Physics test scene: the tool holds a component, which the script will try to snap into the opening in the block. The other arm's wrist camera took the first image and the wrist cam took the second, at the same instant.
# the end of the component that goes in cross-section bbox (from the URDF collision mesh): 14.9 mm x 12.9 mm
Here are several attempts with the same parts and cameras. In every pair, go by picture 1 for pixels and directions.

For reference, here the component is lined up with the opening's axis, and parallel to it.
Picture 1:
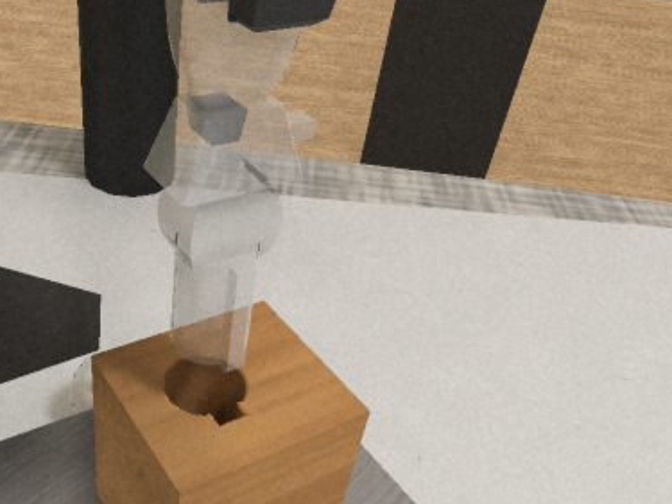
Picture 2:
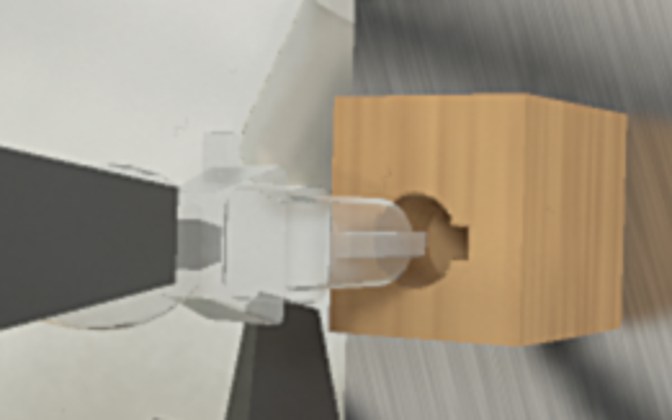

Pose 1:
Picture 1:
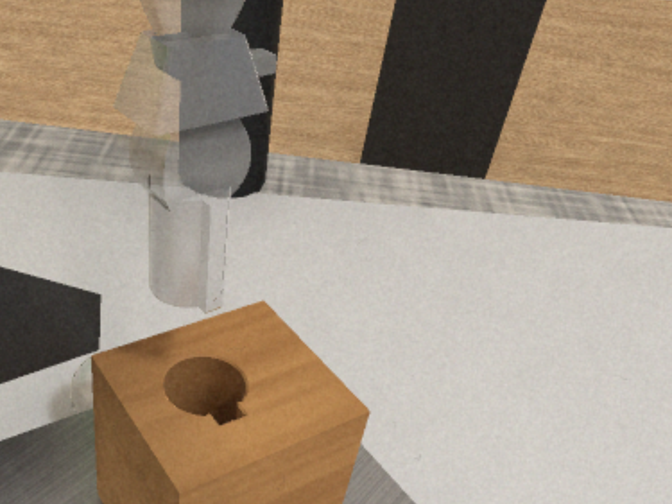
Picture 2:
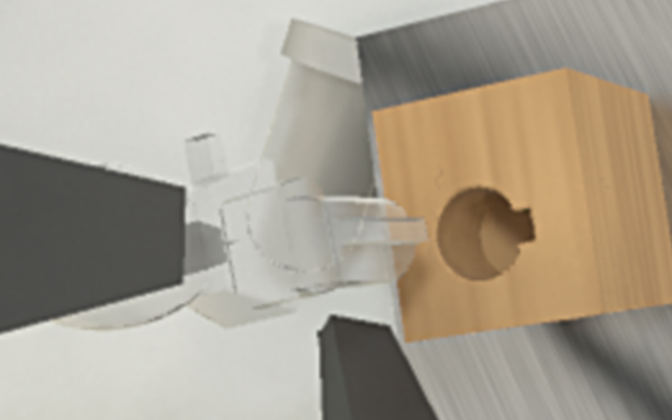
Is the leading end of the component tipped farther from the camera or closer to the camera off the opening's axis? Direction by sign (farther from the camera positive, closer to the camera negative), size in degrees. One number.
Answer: -2
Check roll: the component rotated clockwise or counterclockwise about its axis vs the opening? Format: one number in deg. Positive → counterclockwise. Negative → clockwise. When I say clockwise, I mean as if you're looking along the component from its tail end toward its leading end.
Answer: 4
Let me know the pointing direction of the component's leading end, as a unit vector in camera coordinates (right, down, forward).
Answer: [-0.05, 0.80, 0.60]

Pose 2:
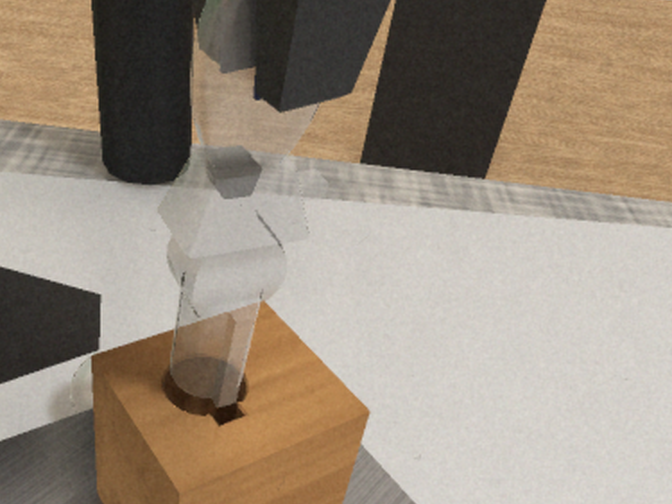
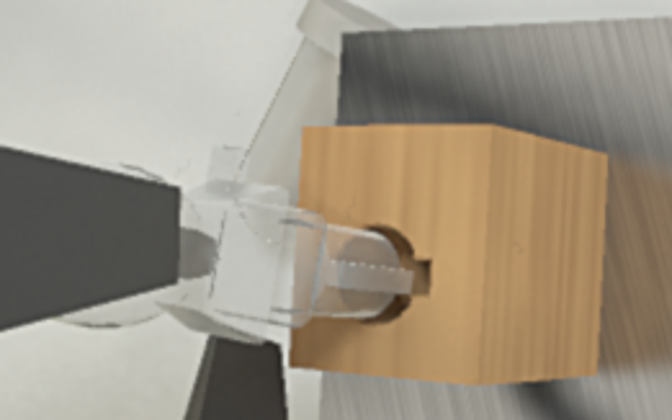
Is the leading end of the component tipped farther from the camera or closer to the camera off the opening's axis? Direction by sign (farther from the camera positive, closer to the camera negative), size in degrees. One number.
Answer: 2
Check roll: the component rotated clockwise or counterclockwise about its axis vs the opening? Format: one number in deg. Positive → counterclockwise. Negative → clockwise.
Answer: -6
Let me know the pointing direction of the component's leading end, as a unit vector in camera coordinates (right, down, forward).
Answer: [-0.14, 0.74, 0.66]

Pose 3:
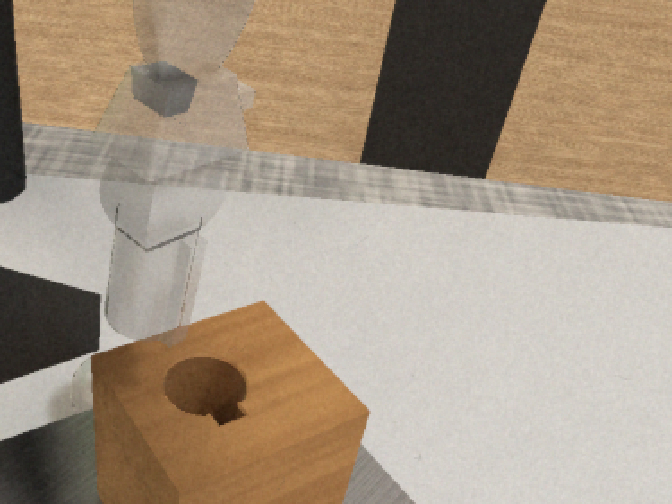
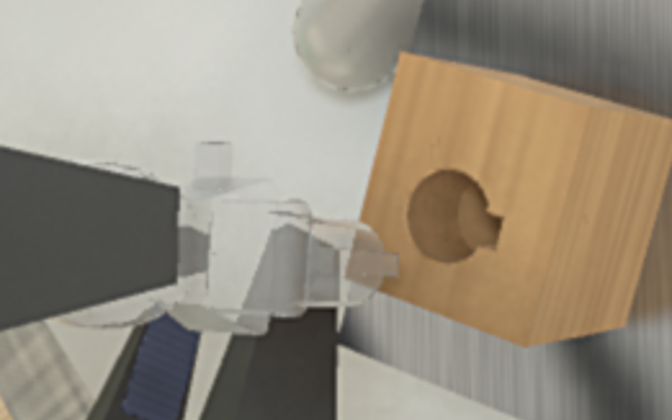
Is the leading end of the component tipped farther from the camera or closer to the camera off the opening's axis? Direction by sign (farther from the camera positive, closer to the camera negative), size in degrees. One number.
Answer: 0
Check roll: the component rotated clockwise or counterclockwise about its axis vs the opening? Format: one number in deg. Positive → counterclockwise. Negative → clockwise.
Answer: 15
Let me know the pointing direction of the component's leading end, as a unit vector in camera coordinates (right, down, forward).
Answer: [-0.19, 0.76, 0.62]

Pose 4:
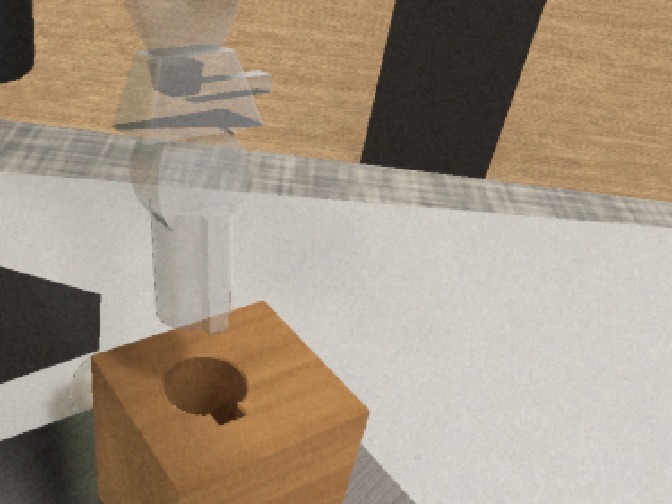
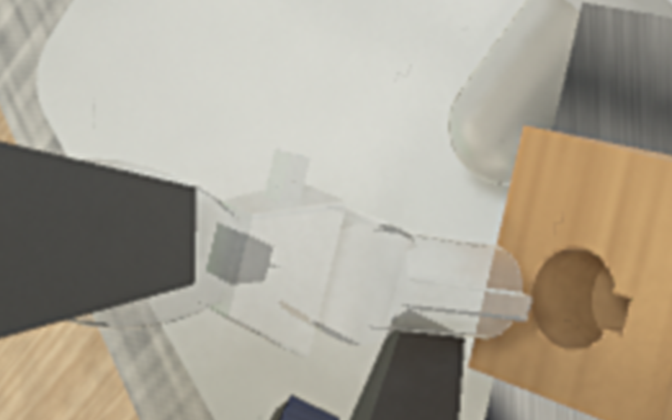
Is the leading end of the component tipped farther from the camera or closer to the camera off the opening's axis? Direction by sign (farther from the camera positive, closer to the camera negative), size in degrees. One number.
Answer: -11
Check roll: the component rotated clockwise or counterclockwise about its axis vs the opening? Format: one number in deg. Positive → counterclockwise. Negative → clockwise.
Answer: -1
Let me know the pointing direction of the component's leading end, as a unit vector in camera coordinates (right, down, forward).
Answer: [0.01, 0.88, 0.47]
